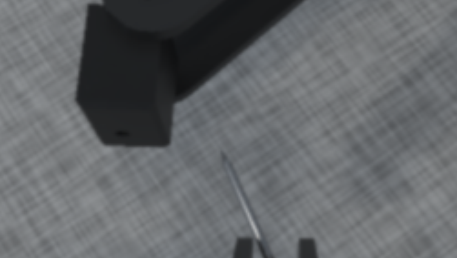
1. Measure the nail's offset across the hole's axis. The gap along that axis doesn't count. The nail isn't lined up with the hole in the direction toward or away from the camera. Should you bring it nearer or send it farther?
Nearer
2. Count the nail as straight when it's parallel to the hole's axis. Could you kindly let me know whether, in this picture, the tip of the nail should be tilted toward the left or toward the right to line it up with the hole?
The tip should be tilted toward the right.
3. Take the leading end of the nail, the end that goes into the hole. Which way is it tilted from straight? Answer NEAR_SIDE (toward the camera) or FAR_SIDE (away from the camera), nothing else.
NEAR_SIDE
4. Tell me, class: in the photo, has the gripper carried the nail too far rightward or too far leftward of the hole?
It has carried it too far rightward.
